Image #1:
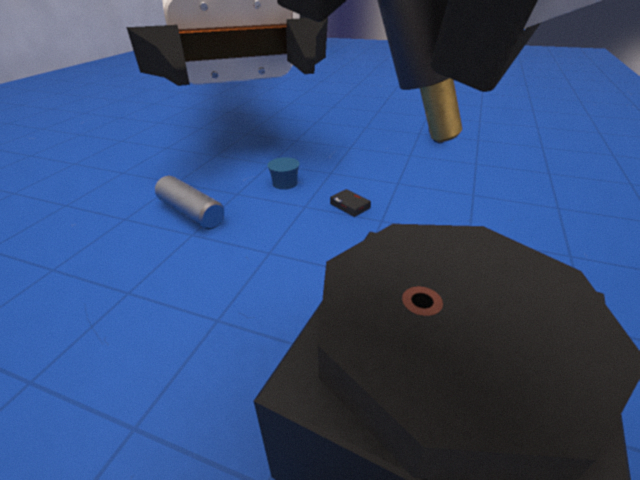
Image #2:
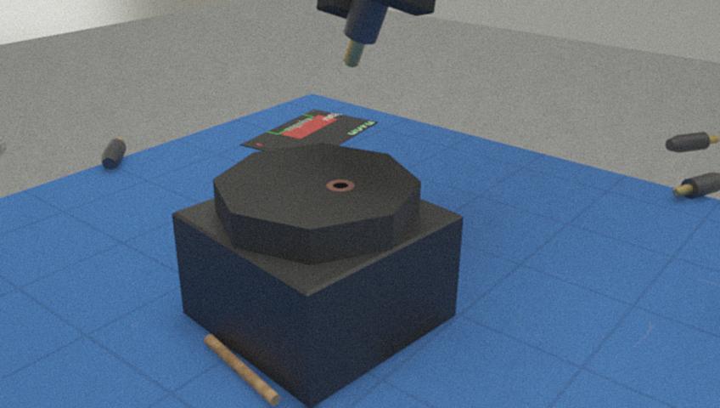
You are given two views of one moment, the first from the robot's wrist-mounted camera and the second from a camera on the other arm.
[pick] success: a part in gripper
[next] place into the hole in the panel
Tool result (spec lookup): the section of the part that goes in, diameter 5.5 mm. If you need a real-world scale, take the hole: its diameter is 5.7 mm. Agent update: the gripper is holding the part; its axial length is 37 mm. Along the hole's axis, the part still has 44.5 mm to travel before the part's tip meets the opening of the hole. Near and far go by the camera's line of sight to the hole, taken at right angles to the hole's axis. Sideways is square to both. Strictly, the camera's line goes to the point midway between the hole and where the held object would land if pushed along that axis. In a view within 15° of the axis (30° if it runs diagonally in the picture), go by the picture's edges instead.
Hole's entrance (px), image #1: [422, 300]
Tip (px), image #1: [447, 137]
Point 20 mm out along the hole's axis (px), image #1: [435, 238]
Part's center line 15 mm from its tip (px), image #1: [429, 50]
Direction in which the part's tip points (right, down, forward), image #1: [0.36, 0.80, 0.48]
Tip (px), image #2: [349, 64]
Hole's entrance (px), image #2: [340, 185]
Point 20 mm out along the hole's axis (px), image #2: [340, 133]
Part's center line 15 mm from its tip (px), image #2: [363, 24]
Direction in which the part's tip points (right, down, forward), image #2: [-0.30, 0.76, 0.58]
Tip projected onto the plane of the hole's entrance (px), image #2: [349, 184]
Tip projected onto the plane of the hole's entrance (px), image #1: [414, 307]
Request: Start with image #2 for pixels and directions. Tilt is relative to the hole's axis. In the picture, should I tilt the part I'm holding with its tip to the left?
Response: No
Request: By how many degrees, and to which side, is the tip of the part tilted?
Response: 17° to the left
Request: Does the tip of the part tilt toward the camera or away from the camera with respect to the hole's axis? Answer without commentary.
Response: Away
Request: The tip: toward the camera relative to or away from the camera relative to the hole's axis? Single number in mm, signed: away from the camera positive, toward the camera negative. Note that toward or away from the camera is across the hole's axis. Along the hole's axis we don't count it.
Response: +1.3
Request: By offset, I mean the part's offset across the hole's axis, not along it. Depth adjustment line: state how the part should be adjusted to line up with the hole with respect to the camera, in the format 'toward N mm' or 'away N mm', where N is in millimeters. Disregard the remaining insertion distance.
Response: toward 1.3 mm
